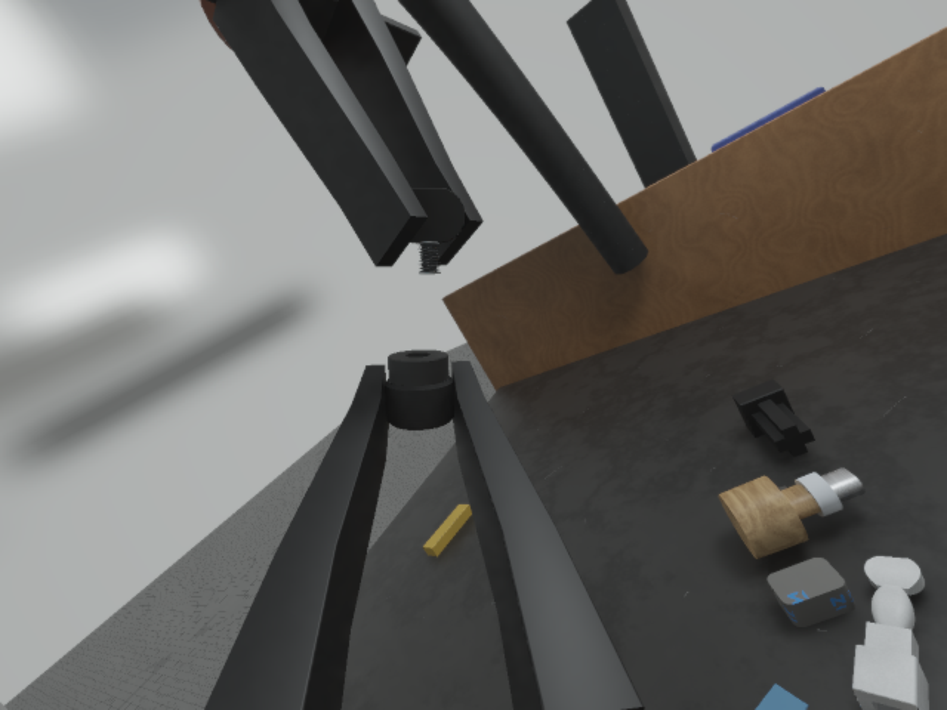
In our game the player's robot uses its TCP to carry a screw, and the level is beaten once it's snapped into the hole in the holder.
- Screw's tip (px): (429, 273)
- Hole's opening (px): (417, 354)
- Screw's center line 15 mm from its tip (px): (427, 228)
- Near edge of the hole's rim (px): (417, 357)
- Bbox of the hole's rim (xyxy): [405, 352, 430, 357]
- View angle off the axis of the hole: 79°
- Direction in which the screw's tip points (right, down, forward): [0.02, 0.98, 0.19]
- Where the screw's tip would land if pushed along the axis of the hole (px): (432, 354)
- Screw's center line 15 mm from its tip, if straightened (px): (427, 228)
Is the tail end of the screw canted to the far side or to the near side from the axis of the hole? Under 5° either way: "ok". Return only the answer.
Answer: ok
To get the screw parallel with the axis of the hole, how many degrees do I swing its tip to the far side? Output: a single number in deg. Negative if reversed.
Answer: 0
